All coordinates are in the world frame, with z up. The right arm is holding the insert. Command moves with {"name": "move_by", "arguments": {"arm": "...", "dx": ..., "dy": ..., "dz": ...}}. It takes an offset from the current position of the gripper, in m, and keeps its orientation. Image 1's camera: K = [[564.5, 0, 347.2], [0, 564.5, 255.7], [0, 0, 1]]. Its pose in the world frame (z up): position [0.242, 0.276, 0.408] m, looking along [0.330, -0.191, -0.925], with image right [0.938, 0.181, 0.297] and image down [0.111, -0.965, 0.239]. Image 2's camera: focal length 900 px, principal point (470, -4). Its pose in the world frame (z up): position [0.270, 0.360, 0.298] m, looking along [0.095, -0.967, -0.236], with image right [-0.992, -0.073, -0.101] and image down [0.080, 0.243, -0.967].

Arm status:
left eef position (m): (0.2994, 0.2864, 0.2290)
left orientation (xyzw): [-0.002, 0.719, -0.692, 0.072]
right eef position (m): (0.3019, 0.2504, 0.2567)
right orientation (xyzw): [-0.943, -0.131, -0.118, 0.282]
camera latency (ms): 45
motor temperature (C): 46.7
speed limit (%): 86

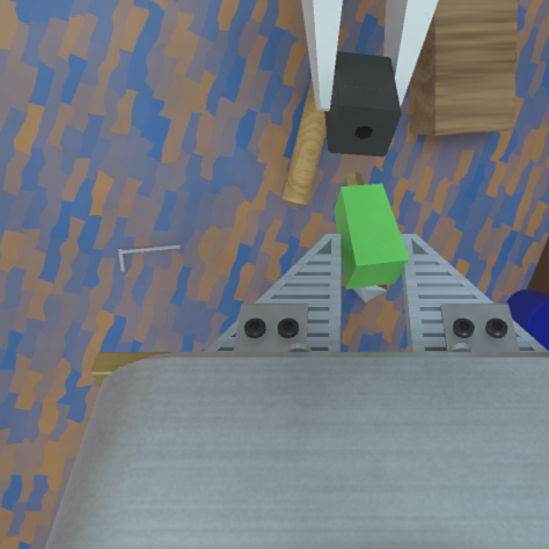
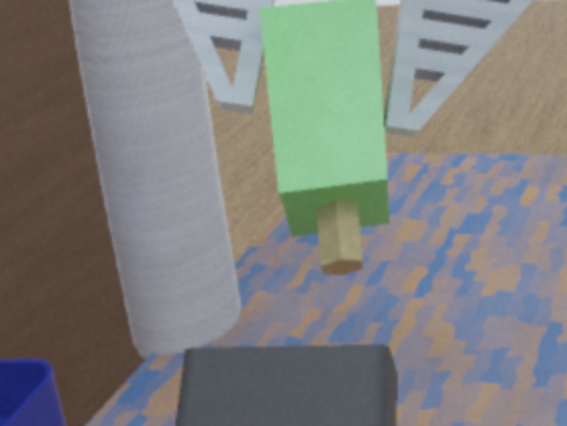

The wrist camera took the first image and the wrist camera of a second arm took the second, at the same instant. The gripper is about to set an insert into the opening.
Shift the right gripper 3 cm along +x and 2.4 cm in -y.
{"name": "move_by", "arguments": {"arm": "right", "dx": 0.0300, "dy": -0.0240, "dz": 0.0000}}
